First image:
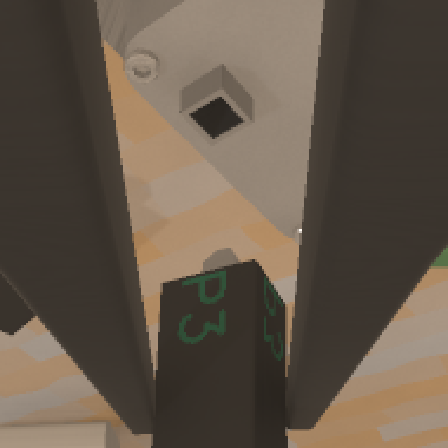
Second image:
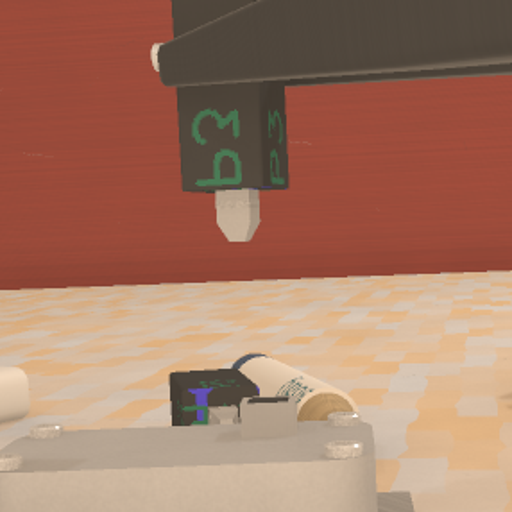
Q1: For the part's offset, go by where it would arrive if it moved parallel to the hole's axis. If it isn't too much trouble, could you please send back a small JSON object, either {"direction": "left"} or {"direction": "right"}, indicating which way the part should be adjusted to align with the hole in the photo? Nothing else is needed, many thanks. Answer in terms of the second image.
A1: {"direction": "right"}
